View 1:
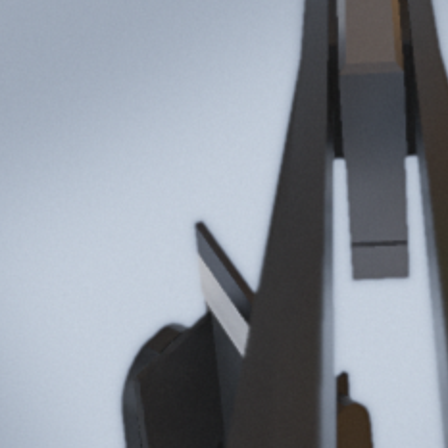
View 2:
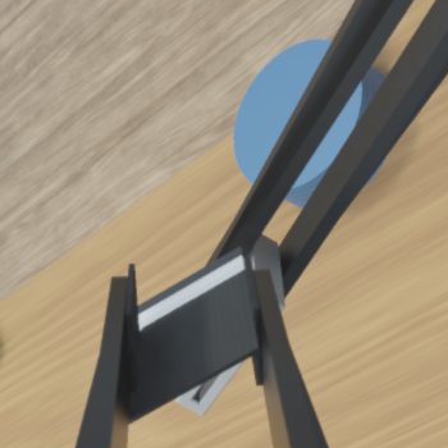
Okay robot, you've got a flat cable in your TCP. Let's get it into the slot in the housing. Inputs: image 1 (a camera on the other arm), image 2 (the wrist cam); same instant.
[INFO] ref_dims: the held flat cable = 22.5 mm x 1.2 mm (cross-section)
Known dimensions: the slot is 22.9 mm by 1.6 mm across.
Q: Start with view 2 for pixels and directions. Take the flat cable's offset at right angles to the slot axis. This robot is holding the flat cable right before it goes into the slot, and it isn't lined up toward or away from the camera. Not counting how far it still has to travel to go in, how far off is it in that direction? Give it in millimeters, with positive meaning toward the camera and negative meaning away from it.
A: +16.1 mm

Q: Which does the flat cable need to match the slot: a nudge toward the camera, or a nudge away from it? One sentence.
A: It needs a nudge away from the camera.

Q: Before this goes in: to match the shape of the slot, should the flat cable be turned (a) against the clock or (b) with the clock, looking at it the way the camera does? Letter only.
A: a

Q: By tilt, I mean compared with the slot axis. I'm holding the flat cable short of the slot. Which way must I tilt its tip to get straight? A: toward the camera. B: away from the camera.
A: A

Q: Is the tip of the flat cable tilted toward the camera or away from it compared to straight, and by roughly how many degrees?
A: Away from the camera, 3.9°

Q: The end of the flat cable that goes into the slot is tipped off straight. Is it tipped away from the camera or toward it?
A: away

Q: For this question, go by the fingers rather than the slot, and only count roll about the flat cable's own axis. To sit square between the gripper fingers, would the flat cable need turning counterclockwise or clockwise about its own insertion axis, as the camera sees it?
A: Clockwise

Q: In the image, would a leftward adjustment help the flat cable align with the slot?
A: No

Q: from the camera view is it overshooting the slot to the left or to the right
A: to the left

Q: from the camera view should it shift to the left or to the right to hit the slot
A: to the right

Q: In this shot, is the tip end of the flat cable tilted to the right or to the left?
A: It's tilted to the left.

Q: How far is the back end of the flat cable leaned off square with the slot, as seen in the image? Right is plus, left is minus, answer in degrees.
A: 2.6°

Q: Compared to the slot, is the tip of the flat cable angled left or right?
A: Left.
